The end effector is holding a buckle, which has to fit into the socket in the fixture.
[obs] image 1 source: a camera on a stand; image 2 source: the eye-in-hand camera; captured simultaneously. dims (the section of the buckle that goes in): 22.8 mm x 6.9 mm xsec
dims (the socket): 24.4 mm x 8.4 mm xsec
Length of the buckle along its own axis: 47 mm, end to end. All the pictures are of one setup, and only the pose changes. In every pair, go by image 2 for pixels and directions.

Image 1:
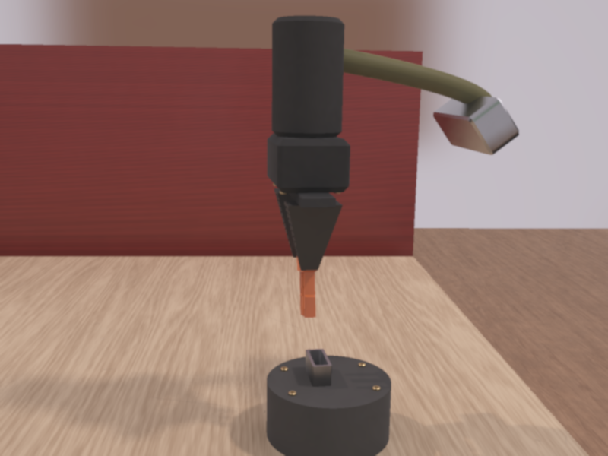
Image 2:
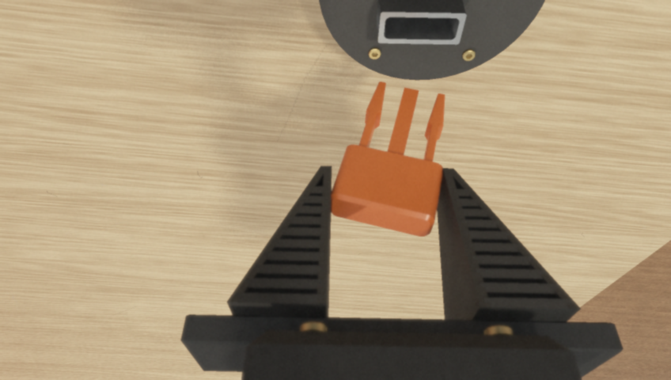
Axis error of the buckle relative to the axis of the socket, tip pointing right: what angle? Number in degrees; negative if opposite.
13

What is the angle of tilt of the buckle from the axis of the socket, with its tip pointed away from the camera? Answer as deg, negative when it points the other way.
4

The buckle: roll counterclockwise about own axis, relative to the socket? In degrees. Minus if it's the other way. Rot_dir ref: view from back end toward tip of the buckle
-1

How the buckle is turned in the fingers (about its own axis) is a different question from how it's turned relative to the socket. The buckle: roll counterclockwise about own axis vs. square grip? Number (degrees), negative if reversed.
-1

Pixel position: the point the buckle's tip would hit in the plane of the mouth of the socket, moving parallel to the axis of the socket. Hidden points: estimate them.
(404, 44)

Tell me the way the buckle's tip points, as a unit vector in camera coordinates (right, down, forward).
[0.26, -0.77, 0.58]

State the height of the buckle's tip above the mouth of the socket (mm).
26.1 mm

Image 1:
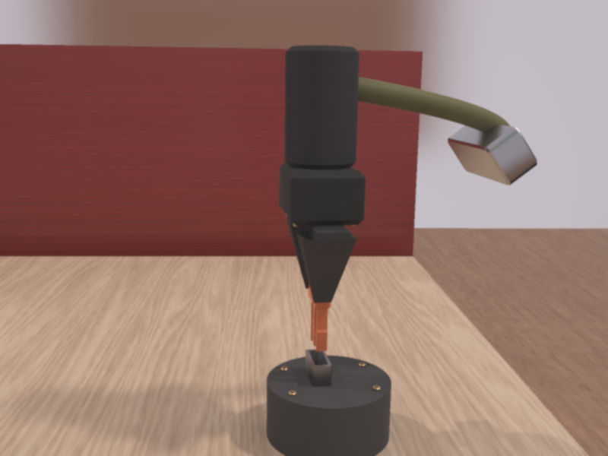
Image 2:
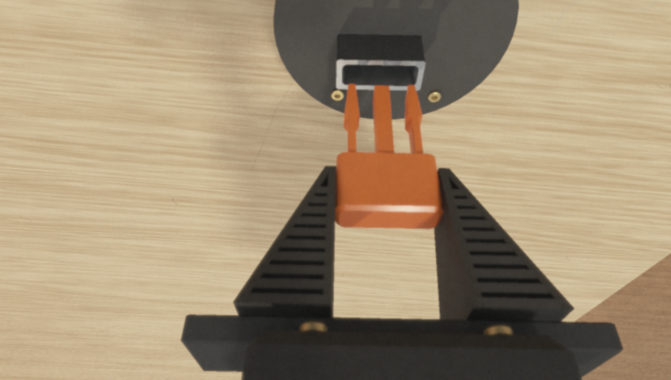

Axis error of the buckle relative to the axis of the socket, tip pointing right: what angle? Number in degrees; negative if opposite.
0

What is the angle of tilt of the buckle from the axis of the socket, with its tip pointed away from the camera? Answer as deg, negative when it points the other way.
0

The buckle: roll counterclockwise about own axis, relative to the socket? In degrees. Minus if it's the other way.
0

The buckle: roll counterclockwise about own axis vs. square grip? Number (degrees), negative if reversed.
0

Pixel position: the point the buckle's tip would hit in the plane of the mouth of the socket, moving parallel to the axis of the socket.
(379, 75)

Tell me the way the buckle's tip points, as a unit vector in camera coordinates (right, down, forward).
[0.02, -0.80, 0.60]

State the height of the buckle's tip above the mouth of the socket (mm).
8.2 mm

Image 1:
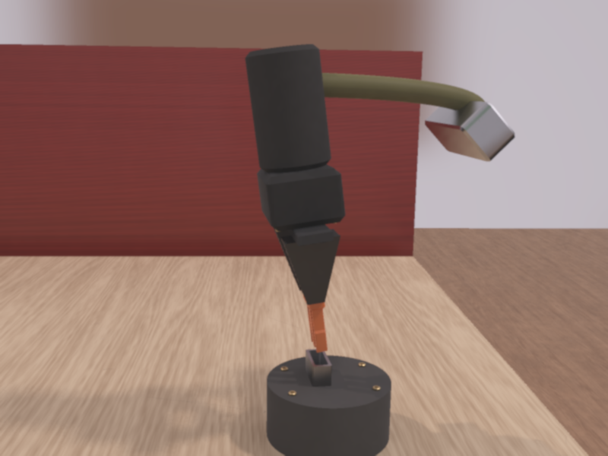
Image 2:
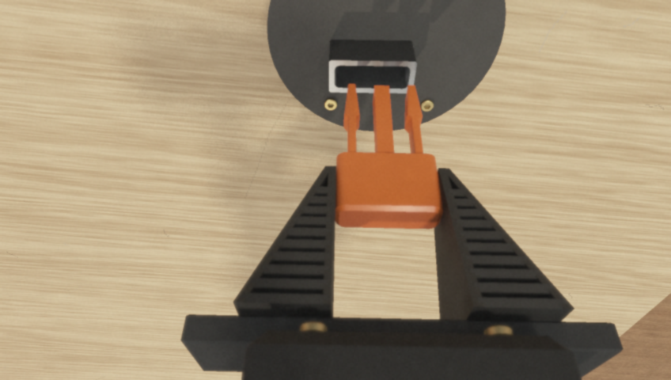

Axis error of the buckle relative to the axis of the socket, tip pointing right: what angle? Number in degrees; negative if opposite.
2

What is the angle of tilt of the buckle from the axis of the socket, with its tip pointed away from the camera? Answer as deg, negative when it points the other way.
-7

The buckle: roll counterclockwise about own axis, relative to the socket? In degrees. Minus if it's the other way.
0

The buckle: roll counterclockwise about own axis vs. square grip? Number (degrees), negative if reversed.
0

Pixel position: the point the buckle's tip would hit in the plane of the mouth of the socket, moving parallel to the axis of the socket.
(379, 77)

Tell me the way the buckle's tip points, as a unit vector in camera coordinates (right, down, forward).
[0.02, -0.80, 0.60]

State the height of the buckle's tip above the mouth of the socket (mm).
8.8 mm

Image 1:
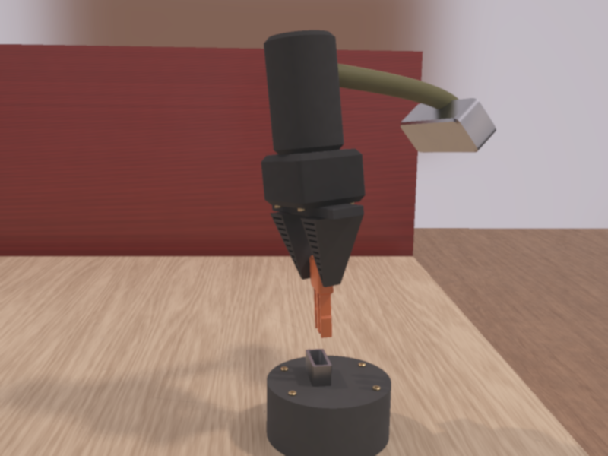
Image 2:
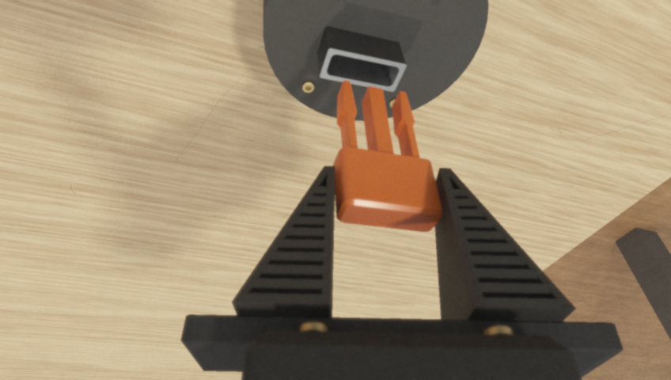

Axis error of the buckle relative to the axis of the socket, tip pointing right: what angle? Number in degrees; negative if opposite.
3

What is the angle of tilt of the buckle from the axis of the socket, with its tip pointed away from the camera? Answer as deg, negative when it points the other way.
-2

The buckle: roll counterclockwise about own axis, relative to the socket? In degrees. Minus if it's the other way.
1

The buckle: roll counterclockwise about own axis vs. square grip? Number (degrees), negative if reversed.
-16

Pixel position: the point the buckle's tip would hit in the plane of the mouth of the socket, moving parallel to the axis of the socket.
(364, 63)

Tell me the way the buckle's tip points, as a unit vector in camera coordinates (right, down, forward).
[-0.05, -0.79, 0.61]

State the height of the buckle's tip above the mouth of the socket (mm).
16.5 mm

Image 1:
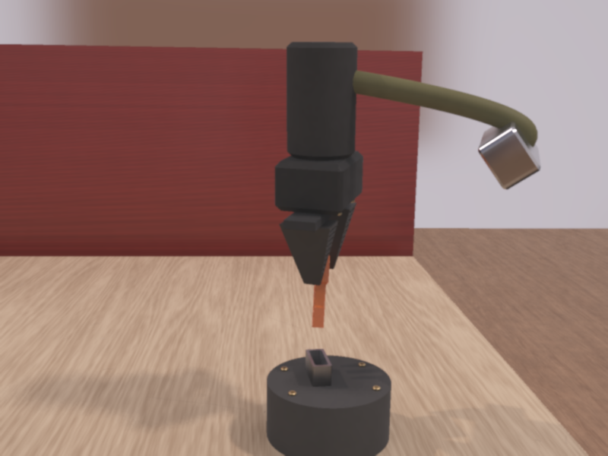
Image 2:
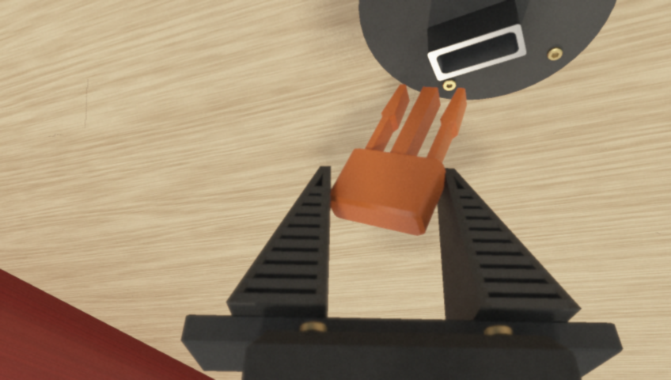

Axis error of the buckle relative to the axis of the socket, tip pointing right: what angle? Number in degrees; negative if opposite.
20

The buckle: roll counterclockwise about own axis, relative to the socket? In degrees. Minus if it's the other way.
-9

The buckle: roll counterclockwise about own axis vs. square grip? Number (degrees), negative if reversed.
19

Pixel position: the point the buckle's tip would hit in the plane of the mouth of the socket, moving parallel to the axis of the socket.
(431, 63)

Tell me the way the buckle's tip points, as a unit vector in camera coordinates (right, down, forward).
[0.42, -0.77, 0.48]

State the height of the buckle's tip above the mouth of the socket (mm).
14.6 mm

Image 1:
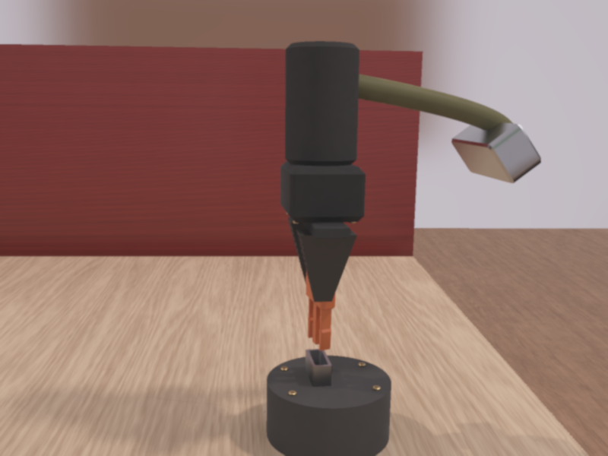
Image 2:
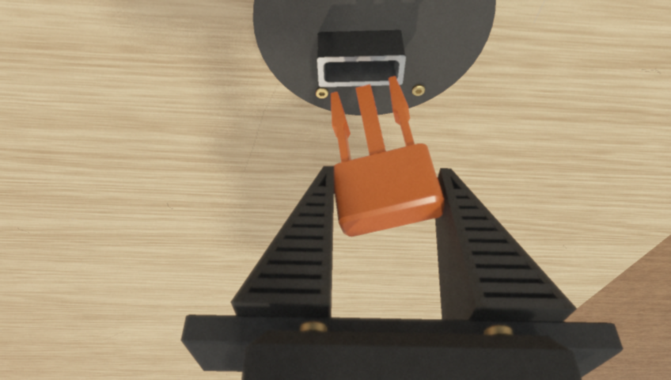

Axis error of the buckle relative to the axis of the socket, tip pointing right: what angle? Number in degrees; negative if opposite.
-5

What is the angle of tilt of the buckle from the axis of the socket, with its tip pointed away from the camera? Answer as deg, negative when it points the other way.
-1

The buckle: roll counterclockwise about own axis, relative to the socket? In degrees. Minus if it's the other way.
13

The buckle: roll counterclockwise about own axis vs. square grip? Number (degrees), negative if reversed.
15

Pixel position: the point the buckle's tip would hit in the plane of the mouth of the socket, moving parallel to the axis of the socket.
(363, 71)

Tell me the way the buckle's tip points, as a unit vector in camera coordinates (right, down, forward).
[-0.11, -0.80, 0.58]

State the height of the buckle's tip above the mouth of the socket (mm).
10.1 mm
